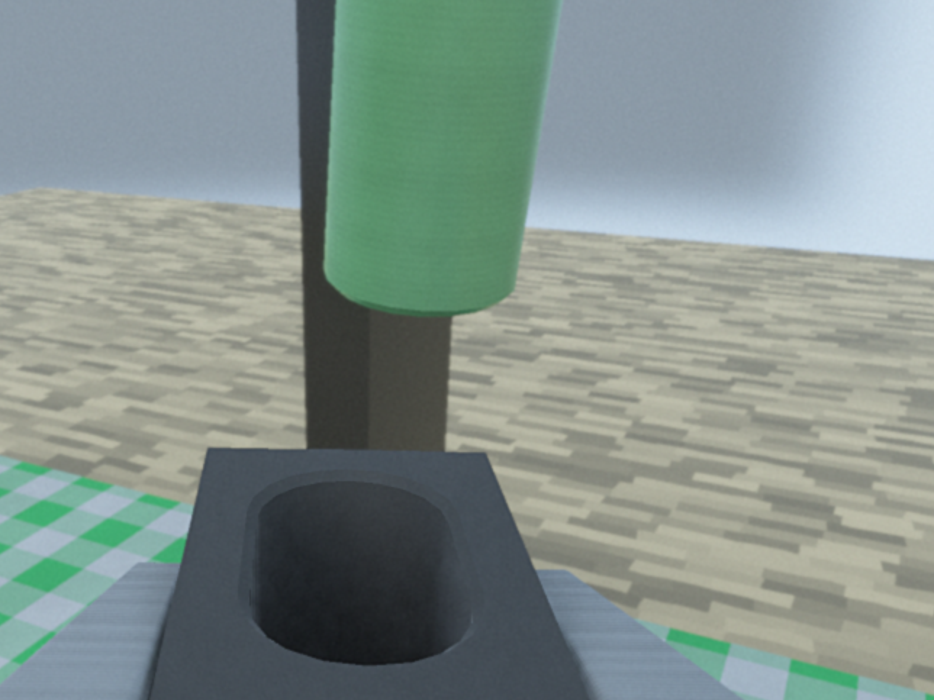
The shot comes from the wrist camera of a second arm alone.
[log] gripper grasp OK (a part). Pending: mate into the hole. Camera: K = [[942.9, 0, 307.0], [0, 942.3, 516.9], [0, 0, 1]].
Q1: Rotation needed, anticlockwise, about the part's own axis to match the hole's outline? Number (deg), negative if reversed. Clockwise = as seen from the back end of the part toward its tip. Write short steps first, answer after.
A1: Across its tip, its midline runs from [337, 249] to [495, 258]
Matched to the hole, that would run from [337, 251] to [494, 256]
So it's rolled about 4° clockwise
=> 4
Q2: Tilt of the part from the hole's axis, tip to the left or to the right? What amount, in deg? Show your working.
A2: Tip at [416, 253]
10 mm back along its center line: [427, 136]
If it were straight, that would be at [424, 134]
The difference has a component of 2.8 px to the right
At about 11.89 px/mm, that's 2.8 / 11.89 = 0.2 mm
Its back end leans asin(0.2 / 10) = 1° that way, so its tip points to the left
=> Left, 1°
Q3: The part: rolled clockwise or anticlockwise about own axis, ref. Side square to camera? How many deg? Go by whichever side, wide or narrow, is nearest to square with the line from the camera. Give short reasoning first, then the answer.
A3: Across its tip, its midline runs from [337, 249] to [495, 258]
Square to the camera, that would run from [337, 247] to [495, 259]
So it's rolled about 4° anticlockwise
=> Anticlockwise, 4°
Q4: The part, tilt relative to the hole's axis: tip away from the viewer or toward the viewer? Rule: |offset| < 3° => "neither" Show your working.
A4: If it were straight, the part would be seen about 78° from end-on
It's seen about 71° from end-on
Its back end leans 78 - 71 = 7° toward the viewer, so its tip points away from the viewer
=> Away
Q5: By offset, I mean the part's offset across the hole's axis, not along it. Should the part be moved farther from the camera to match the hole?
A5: No
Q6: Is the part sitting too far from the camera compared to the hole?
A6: Yes
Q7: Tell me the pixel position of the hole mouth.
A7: [356, 549]
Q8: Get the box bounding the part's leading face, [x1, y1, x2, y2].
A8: [335, 206, 503, 316]
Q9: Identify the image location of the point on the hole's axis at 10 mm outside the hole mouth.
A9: [361, 455]
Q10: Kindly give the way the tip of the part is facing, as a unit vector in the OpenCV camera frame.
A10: [-0.03, 0.82, 0.57]
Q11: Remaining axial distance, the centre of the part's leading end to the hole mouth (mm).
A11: 27.0 mm
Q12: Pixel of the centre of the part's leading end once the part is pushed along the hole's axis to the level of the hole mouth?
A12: [396, 519]
